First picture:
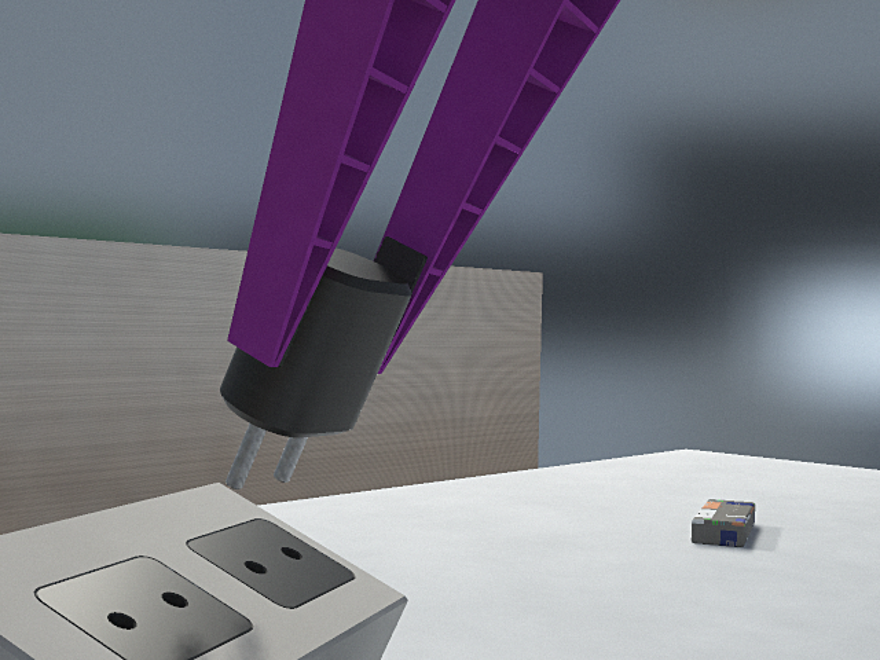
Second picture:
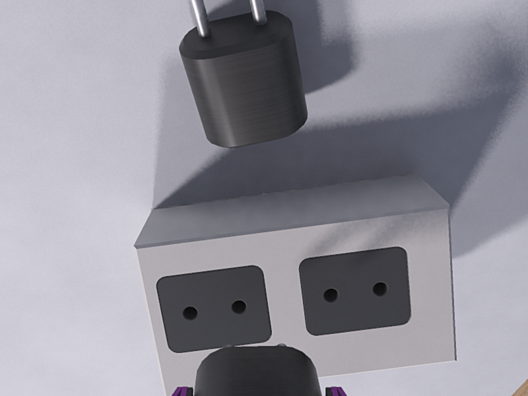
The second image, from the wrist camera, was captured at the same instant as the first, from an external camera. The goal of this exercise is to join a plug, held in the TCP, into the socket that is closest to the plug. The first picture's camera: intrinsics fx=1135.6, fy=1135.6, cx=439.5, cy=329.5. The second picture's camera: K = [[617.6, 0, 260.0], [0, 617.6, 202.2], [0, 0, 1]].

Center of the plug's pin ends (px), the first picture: [257, 482]
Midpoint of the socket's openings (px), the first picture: [274, 560]
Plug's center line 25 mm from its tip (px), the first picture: [296, 391]
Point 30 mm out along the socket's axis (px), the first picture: [320, 456]
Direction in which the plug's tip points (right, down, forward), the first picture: [-0.40, 0.90, 0.18]
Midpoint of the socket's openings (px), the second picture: [214, 310]
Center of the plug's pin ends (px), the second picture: [254, 348]
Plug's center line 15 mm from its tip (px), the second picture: [256, 371]
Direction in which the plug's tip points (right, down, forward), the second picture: [-0.04, -0.29, 0.96]
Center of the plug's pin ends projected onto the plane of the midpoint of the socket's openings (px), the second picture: [254, 320]
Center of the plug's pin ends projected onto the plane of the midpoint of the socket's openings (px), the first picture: [224, 558]

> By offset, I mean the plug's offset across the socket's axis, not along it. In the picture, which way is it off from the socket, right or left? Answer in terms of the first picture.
left

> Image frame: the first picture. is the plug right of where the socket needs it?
no

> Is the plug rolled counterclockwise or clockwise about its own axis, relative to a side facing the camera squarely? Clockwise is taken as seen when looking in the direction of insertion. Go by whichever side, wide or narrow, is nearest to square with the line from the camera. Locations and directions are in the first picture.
Clockwise

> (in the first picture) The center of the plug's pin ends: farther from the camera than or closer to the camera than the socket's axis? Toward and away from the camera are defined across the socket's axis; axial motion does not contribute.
Closer

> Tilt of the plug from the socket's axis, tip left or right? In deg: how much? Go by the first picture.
1° right

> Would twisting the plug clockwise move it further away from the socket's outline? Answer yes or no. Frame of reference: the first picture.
Yes

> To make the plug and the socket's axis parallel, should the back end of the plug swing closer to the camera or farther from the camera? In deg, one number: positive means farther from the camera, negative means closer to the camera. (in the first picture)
+1

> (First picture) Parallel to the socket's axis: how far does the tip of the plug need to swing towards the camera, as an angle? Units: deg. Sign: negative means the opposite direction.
+1
